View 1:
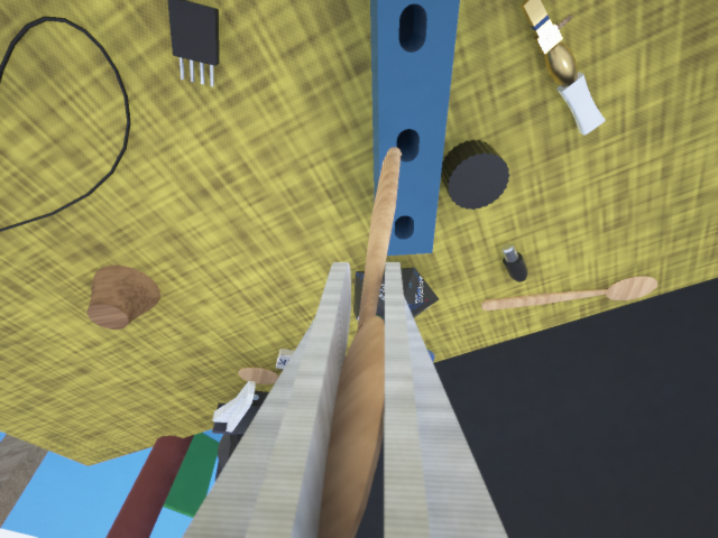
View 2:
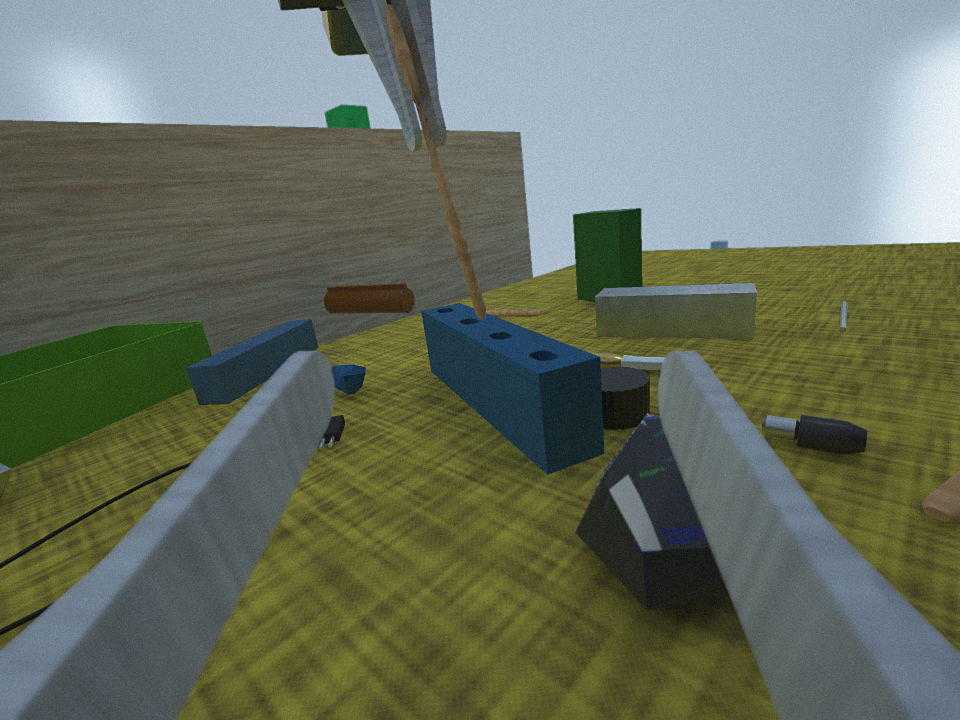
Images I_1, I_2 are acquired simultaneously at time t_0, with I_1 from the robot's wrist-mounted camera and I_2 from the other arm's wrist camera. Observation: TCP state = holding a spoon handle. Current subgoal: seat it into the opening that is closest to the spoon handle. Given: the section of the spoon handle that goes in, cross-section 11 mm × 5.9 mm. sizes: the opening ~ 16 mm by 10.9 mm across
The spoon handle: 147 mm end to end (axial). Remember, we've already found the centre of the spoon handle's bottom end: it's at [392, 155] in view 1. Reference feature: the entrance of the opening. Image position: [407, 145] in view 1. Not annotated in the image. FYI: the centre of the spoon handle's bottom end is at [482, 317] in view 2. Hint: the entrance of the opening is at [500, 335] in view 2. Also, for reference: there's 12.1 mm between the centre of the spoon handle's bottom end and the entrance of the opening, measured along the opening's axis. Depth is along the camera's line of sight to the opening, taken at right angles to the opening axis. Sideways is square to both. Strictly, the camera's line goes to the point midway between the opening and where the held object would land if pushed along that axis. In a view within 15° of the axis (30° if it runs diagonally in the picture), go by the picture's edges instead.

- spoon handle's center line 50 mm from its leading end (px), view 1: [384, 207]
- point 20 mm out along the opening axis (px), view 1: [414, 162]
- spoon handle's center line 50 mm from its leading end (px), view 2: [455, 225]
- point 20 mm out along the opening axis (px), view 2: [496, 300]
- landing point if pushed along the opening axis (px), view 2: [485, 339]
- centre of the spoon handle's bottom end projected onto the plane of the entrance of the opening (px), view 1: [389, 145]
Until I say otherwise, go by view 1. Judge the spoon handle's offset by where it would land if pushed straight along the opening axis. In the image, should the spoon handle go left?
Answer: No
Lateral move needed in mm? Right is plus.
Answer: 8.2 mm
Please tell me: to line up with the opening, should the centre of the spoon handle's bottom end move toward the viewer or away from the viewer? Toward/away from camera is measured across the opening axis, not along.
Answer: away
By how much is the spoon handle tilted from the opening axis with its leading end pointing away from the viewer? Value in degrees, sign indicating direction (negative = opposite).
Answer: +5
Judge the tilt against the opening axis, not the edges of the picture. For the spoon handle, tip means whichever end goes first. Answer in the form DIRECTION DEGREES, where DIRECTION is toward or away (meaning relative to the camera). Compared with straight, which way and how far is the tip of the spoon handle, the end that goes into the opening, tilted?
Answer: away 5
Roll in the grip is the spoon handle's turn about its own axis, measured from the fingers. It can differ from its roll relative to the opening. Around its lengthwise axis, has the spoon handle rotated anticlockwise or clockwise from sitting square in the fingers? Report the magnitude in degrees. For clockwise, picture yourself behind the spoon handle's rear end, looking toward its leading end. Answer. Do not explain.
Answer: clockwise, 25°
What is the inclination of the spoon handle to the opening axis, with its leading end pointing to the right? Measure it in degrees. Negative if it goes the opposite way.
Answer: +8
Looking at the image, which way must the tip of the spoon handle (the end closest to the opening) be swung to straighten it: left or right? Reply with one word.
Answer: left
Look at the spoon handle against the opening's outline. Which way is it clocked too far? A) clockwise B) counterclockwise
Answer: A
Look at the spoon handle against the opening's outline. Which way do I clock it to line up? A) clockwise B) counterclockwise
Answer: B
